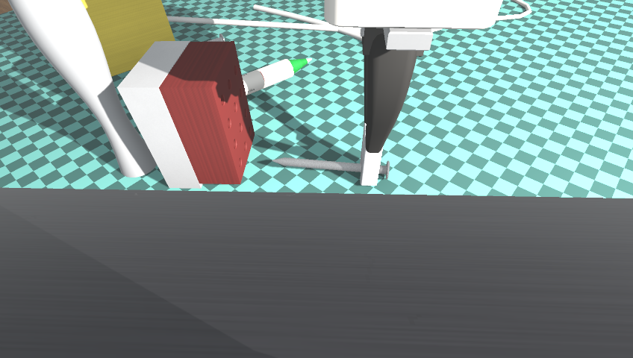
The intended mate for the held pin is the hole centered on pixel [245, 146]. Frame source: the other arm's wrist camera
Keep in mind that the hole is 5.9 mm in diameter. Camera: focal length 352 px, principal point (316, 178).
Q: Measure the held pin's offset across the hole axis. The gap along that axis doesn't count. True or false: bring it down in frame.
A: False

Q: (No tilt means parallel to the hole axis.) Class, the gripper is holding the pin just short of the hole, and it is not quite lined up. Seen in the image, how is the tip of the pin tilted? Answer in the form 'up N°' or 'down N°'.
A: up 4°

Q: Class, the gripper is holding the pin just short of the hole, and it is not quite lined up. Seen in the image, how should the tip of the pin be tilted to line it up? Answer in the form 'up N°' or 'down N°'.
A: down 4°

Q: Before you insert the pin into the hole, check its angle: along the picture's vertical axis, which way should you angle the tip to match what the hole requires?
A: Down
